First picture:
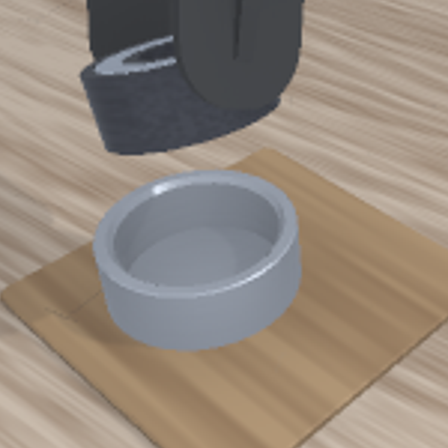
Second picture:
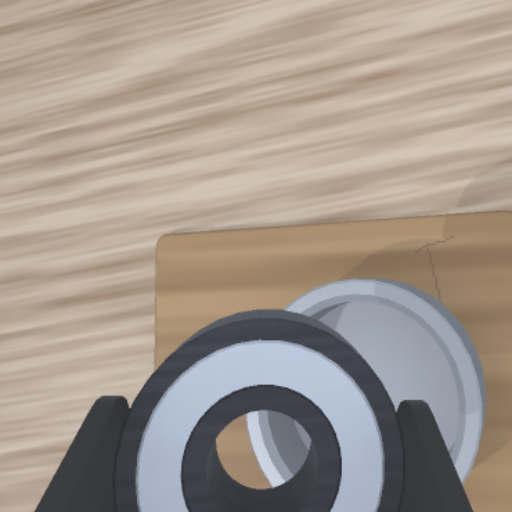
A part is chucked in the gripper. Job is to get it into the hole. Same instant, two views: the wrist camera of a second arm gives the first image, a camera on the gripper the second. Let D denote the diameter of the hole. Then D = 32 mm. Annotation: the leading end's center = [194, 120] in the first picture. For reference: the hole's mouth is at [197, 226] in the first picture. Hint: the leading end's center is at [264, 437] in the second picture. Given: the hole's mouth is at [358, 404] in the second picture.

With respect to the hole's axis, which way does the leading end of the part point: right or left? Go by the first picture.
Right
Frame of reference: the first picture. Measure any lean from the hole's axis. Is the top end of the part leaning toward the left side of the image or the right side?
Left side
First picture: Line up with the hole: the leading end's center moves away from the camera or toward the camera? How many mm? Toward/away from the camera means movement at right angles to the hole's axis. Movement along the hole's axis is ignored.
Away, 5.3 mm
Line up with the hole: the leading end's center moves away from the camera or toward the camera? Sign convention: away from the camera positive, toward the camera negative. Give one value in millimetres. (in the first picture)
5.3
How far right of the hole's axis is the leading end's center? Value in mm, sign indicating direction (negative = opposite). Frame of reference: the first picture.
2.4
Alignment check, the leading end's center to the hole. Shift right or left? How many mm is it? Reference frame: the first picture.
Left, 2.4 mm
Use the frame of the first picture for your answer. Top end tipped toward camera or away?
away
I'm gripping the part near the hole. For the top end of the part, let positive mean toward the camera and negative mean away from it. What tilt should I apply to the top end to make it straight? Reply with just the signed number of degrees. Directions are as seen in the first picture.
18
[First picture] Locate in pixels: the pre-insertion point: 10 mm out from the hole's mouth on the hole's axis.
[190, 186]
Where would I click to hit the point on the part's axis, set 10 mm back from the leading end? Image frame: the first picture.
[177, 66]
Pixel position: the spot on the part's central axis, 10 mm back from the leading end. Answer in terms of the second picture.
[262, 460]
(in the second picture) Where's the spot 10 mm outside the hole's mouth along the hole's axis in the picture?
[343, 416]
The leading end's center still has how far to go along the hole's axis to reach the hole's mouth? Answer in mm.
28.0 mm
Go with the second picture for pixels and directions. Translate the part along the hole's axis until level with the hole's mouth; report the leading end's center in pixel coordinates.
[323, 399]
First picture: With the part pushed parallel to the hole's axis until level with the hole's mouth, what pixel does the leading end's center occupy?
[212, 241]
